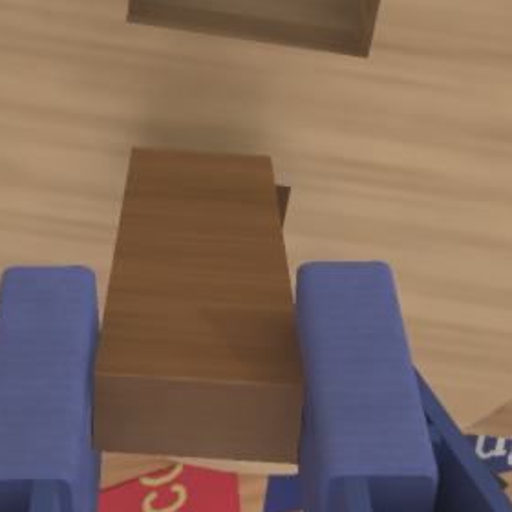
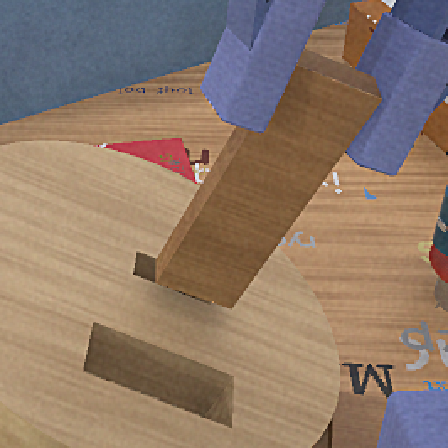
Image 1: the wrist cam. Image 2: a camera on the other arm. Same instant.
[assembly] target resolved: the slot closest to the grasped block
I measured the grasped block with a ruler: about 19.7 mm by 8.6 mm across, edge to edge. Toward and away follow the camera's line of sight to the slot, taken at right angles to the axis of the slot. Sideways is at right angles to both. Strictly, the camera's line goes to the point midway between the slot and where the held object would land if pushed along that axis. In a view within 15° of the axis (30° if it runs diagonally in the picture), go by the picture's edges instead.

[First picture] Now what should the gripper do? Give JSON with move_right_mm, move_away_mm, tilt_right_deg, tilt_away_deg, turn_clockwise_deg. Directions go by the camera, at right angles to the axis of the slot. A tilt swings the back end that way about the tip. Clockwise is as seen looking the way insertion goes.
{"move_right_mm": 2.5, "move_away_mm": 6.1, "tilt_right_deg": 1, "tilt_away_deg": 0, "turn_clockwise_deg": 5}

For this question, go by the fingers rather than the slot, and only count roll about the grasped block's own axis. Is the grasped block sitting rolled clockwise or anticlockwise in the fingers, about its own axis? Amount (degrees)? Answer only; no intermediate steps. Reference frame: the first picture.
clockwise, 5 deg
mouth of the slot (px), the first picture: (217, 205)
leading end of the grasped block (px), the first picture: (199, 179)
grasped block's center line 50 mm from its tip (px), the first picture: (197, 356)
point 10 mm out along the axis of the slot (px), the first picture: (219, 233)
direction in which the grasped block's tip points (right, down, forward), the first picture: [0.03, -0.34, 0.94]
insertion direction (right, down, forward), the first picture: [0.01, -0.34, 0.94]
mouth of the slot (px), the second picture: (173, 277)
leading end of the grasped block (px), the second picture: (193, 284)
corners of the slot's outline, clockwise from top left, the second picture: (137, 250), (211, 280), (209, 304), (133, 274)
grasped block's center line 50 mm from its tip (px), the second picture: (303, 117)
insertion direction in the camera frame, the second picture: [-0.34, 0.67, 0.66]
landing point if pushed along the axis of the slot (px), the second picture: (185, 297)
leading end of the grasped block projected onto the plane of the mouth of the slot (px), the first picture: (199, 168)
